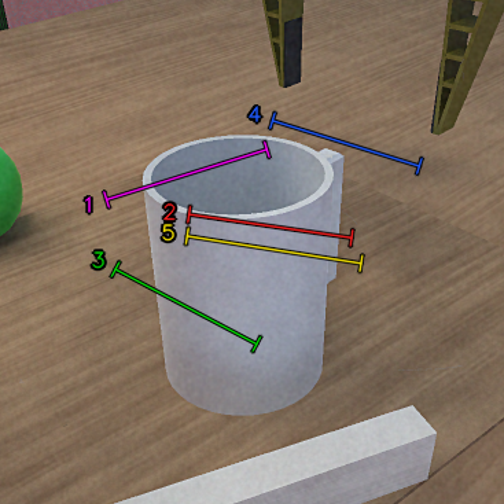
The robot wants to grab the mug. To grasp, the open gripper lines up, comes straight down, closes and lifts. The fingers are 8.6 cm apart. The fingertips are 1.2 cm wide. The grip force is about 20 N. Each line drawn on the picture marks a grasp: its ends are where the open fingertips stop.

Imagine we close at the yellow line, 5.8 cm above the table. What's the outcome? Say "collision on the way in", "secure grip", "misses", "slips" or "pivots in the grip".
collision on the way in
